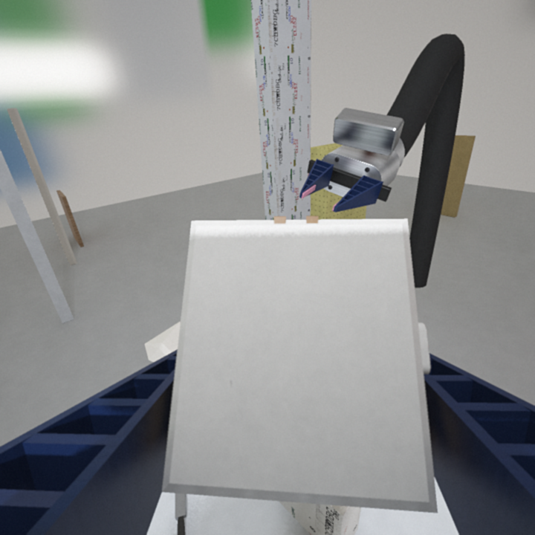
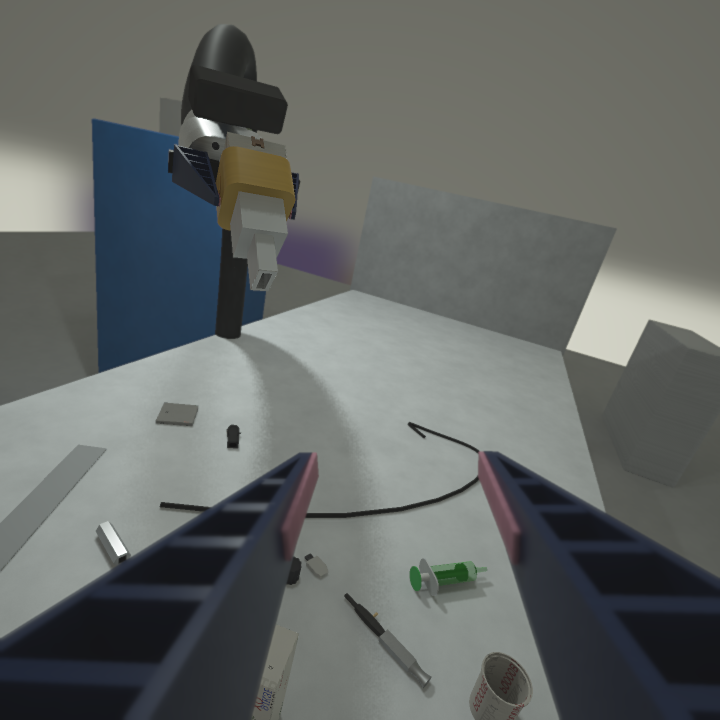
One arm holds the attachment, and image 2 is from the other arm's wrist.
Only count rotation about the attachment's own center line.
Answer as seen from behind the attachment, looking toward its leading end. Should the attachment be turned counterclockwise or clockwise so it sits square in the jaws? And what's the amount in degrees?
counterclockwise, 2°
